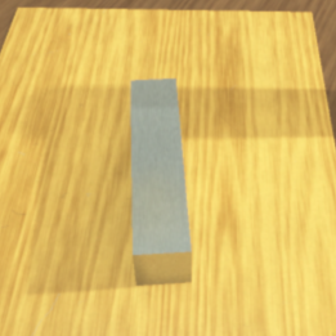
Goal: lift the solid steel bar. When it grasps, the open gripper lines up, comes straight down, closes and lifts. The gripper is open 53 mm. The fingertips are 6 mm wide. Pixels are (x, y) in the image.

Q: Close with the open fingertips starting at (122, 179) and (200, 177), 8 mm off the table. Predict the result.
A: It's held firmly, and lifts cleanly.
